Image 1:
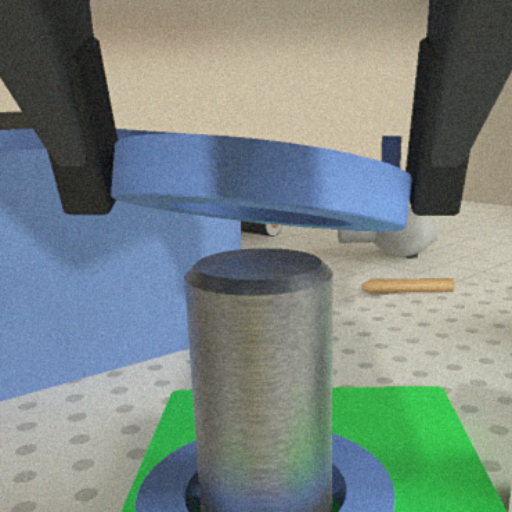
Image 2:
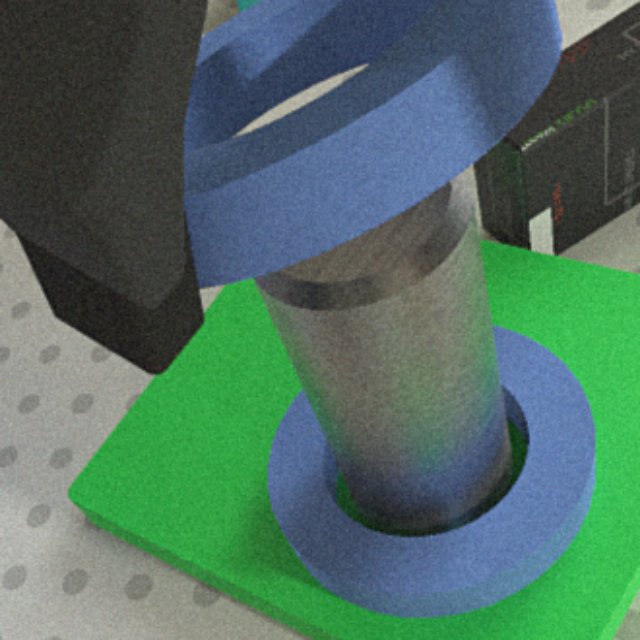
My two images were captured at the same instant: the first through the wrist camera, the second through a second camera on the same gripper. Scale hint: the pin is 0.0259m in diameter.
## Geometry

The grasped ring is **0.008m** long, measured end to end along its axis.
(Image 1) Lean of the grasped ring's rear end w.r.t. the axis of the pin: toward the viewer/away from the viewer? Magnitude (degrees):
13.8° away
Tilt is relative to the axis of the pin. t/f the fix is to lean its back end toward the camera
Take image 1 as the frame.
true
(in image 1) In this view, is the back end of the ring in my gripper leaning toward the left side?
No
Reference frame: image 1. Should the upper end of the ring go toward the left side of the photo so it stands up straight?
Yes
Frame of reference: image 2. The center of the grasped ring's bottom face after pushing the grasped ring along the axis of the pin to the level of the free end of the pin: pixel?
(334, 200)
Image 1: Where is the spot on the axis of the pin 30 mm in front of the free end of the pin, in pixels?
(252, 79)
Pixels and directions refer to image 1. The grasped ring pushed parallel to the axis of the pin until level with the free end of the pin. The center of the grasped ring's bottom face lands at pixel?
(262, 258)
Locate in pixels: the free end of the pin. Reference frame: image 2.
(351, 207)
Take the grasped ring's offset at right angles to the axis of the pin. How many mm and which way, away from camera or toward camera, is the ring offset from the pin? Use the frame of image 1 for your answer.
3 mm away from the camera.
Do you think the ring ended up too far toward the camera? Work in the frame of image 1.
No
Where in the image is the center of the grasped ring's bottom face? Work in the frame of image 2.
(315, 139)
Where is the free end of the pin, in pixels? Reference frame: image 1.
(258, 262)
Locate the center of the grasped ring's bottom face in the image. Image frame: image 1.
(261, 215)
